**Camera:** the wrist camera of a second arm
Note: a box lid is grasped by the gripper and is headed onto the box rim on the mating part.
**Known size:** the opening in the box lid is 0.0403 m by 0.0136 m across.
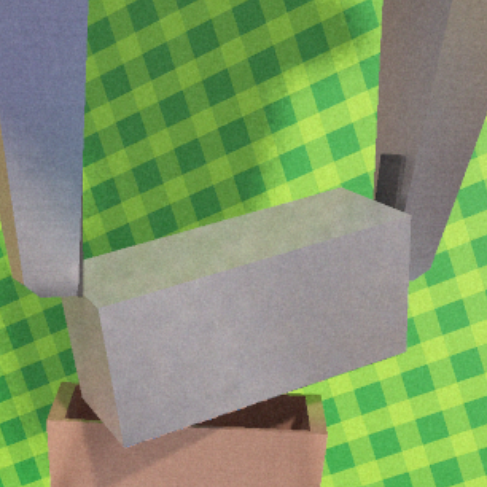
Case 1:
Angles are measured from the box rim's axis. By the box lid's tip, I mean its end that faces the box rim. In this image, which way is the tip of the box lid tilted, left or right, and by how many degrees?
Right, 9 degrees
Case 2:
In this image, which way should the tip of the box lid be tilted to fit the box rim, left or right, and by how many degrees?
Left, 9 degrees
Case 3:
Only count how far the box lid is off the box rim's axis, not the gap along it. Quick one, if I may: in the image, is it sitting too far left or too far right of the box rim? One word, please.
right
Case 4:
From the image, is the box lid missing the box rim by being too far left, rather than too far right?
No
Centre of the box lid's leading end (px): [243, 376]
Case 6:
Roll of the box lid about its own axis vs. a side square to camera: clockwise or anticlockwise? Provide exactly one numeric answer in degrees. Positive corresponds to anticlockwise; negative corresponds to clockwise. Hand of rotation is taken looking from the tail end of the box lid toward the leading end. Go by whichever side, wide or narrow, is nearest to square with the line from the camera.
25
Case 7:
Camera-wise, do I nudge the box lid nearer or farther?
farther
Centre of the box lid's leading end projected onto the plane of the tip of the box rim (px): [240, 413]
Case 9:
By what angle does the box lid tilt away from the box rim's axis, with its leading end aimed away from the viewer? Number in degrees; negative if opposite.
3
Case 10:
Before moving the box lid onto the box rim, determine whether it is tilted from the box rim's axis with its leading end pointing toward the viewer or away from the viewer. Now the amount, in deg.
3 deg away
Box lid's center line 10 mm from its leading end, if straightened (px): [248, 308]
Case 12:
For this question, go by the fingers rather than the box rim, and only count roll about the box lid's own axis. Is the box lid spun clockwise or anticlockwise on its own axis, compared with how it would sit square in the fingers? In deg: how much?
0 deg
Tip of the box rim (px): [188, 406]
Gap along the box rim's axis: 5.7 mm
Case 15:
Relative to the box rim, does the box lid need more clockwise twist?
Yes.
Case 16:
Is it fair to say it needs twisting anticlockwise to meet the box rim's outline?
No
